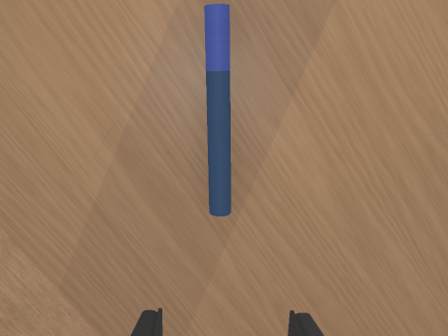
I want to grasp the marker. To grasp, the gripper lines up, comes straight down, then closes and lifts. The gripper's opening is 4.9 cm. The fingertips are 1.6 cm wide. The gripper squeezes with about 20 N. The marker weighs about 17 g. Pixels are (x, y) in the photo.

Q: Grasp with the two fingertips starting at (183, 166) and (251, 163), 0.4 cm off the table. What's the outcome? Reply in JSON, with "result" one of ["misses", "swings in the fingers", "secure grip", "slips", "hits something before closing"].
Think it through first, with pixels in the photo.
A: Way in: clear.
The fingers overlap it by 1.2 cm from their tips.
Width at the pads: 1.5 cm
Once gripped, the pads press on it head-on.
Weight: about 17 g
Center of mass: (218, 115), 3.6 cm horizontally from the middle of where it's gripped
The pads can hold that.
Answer: {"result": "secure grip"}
